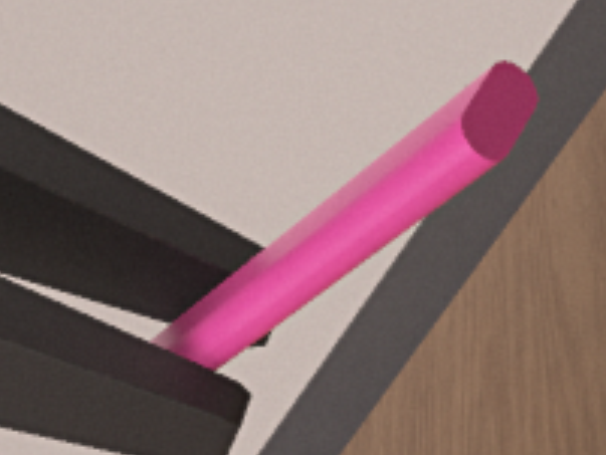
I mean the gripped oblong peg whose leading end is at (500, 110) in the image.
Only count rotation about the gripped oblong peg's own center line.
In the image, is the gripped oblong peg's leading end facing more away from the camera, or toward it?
Toward
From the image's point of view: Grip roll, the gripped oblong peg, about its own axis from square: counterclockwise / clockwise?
Clockwise
